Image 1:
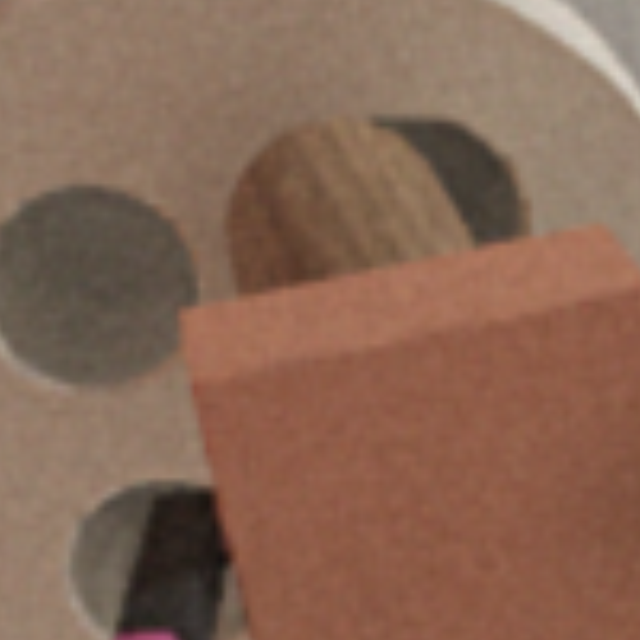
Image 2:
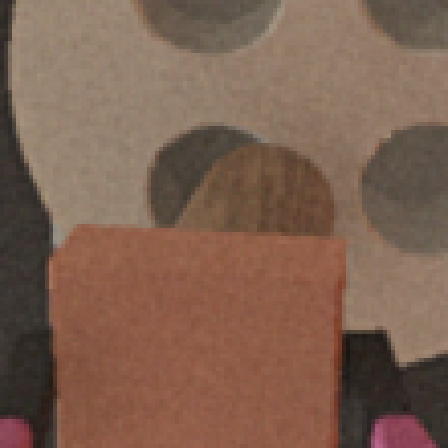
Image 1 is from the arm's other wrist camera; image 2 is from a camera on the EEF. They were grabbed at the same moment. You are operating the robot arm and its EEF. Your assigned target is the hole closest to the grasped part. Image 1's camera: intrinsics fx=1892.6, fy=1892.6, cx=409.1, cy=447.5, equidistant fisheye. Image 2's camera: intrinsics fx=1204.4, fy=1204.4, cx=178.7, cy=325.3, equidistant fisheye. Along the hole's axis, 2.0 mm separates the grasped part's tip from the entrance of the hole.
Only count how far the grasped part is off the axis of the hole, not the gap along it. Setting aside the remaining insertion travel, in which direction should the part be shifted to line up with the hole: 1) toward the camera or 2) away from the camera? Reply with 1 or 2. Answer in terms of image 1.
2

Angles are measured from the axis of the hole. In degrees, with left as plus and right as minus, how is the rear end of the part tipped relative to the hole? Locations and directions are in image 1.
-7°

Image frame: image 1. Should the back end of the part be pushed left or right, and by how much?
Left, 7°
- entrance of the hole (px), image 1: [413, 225]
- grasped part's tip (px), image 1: [335, 225]
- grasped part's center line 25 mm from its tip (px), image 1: [360, 289]
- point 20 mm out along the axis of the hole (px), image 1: [420, 276]
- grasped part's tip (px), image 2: [266, 210]
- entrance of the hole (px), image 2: [217, 195]
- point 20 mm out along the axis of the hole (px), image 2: [214, 227]
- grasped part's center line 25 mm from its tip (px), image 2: [250, 250]
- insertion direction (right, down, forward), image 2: [0.07, -0.43, 0.90]
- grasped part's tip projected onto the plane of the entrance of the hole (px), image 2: [266, 207]
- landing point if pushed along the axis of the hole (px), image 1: [335, 220]
